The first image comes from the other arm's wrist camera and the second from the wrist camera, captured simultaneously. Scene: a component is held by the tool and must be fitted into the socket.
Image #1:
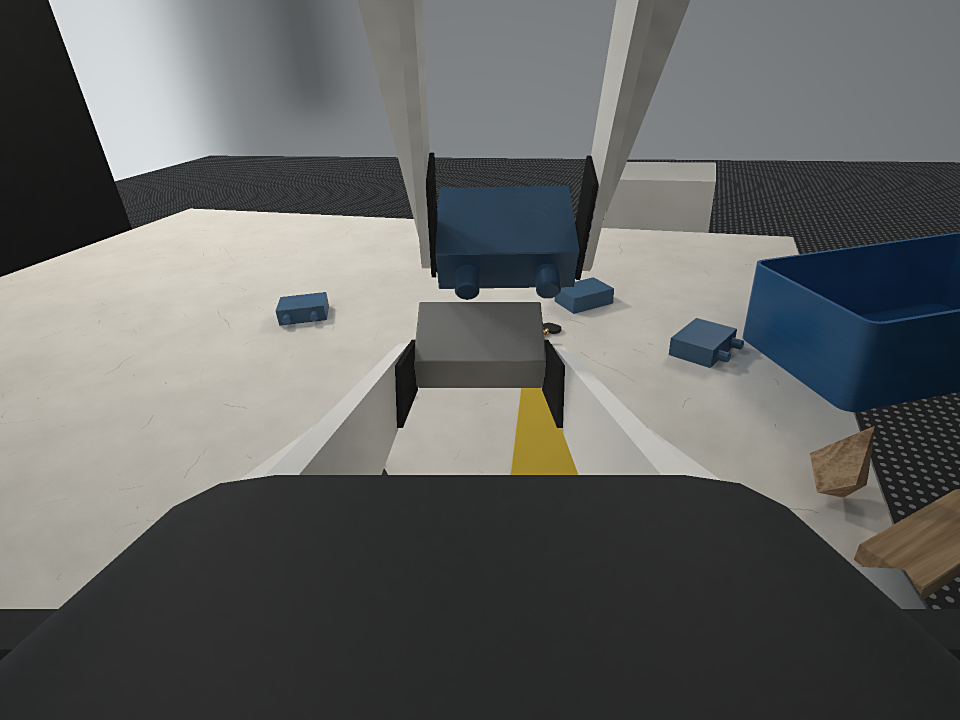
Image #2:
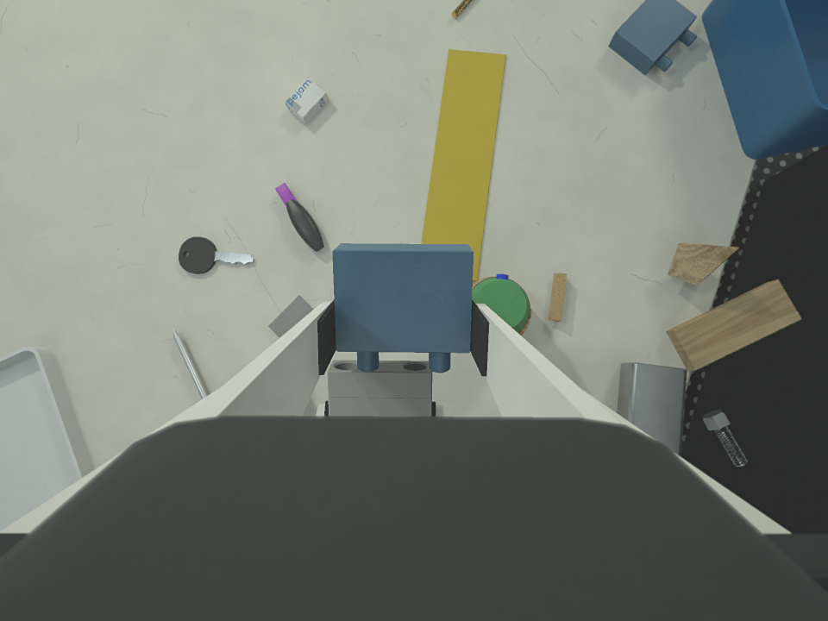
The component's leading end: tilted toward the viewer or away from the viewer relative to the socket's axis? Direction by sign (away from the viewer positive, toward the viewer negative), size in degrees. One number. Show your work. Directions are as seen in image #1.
Leading end at (507, 292)
30 mm back along its center line: (504, 228)
If it were straight, that would be at (505, 231)
The difference has a component of 3.3 px toward the viewer
At about 2.42 px/mm, that's 3.3 / 2.42 = 1.4 mm
Its rear end leans asin(1.4 / 30) = 3° that way, so its leading end points away from the viewer
Answer: +3
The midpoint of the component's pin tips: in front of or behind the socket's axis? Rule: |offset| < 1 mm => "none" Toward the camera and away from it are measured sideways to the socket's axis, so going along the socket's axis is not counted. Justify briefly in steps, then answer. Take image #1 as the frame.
Image #1: leading end at (507, 292), socket at (479, 315)
Image #2: leading end at (403, 368), socket at (380, 365)
Let g be the gap along the axis, d the offset away from image #1's camera, and s the offset to the right in image #1
s ≈ 8.8 mm
In image #1 it looks 7.1 mm out along the axis: 0.71 g - 0.7 d + 0.02 s = 7.1
In image #2 it looks -1.2 mm out along the axis: 0.94 g + 0.33 d - 0.03 s = -1.2
Solving: g = 1.8 mm, d = -8.0 mm
Answer: in front
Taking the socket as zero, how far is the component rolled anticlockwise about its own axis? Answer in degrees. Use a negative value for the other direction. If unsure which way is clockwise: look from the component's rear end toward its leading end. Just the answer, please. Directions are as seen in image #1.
-1
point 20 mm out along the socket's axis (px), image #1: (479, 273)
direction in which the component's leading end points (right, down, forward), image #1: [0.01, 0.79, -0.61]
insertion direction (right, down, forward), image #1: [0.00, 0.76, -0.65]
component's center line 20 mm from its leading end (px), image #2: (403, 313)
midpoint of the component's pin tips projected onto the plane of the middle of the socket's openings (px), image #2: (403, 373)
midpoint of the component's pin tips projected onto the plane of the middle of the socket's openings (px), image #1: (508, 296)
